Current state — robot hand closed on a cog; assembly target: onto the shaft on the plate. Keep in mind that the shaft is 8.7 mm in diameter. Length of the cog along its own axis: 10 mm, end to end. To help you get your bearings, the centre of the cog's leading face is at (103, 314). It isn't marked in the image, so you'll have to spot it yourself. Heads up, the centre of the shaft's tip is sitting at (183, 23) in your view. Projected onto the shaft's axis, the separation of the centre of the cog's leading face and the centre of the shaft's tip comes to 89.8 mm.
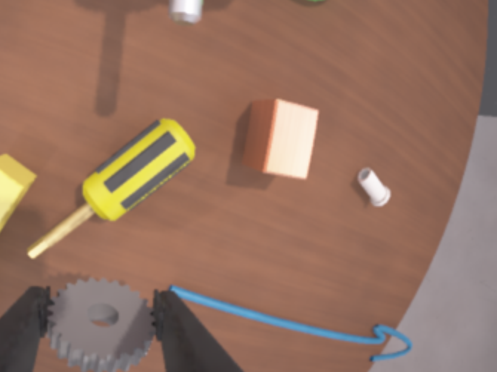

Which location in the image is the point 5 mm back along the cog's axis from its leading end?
(100, 324)

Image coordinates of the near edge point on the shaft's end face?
(184, 20)

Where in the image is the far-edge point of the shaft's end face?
(183, 25)

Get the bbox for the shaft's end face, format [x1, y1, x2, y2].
[174, 20, 193, 26]

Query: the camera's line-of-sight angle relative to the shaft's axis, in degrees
73.4°

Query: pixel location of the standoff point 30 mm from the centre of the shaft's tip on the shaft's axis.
(171, 136)

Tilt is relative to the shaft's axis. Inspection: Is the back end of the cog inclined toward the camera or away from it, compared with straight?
The back end is inclined 14.9° away from the camera.

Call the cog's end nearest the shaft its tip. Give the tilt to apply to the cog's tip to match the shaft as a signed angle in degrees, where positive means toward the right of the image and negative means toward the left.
-4.7°

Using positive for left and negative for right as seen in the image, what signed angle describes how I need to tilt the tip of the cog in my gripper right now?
4.7°

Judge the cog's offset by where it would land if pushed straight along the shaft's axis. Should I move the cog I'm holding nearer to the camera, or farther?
I should move it nearer.

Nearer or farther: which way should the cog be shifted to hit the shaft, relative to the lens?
Nearer

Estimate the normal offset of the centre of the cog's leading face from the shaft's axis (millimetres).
15.2 mm
